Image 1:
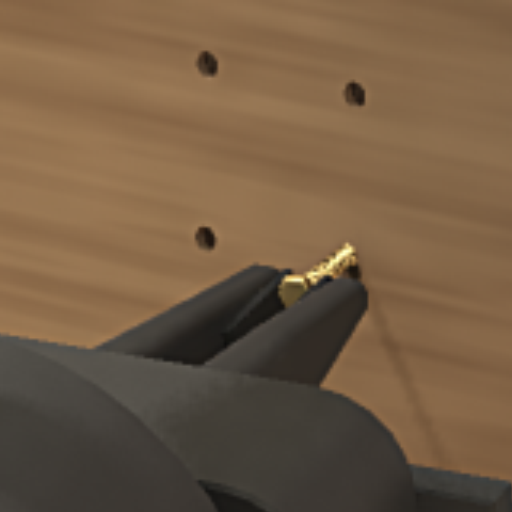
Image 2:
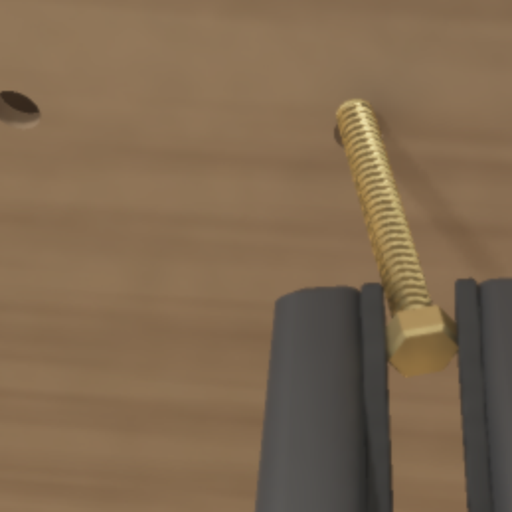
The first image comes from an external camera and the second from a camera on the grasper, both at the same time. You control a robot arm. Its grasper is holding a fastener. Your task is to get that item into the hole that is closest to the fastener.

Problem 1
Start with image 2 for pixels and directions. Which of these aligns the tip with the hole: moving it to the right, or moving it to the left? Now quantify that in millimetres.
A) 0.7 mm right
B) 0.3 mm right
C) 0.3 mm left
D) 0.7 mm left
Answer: A
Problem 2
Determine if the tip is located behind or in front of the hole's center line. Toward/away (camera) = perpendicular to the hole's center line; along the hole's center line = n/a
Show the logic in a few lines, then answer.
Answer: Image 2: tip at x=354, y=112, hole at x=358, y=136
Image 1: tip at x=348, y=254, hole at x=350, y=272
Let g be the gap along the axis, d the offset away from image 2's camera, and s the offset to the right in image 2
s ≈ -0.7 mm
In image 2 it looks -1.7 mm out along the axis: 0.67 g + 0.74 d = -1.7
In image 1 it looks -2.6 mm across the axis (down is positive): 0.8 d + 0.59 s = -2.6
Solving: g = 0.5 mm, d = -2.7 mm
=> In front
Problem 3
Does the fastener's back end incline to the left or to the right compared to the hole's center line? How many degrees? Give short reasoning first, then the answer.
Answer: Tip at x=354, y=112
20 mm back along its center line: x=408, y=300
If it were straight, that would be at x=311, y=304
The difference has a component of 94.1 px to the right
At about 14.89 px/mm, that's 94.1 / 14.89 = 6.3 mm
Its back end leans asin(6.3 / 20) = 18° that way, so its tip points to the left
=> Right, 18 degrees
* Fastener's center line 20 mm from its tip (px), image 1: x=305, y=286
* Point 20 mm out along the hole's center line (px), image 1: x=266, y=298
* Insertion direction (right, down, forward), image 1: [0.51, -0.30, 0.80]
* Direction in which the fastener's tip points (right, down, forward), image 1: [0.21, -0.37, 0.91]
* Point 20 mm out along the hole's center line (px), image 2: x=316, y=326
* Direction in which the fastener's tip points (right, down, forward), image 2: [-0.26, -0.74, 0.63]
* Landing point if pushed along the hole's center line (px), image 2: x=355, y=107
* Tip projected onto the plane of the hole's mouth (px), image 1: x=350, y=254
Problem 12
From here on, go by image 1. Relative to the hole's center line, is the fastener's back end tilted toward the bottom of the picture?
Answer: Yes
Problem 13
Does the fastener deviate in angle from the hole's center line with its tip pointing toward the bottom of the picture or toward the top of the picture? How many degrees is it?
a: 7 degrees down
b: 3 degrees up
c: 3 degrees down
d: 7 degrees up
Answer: d
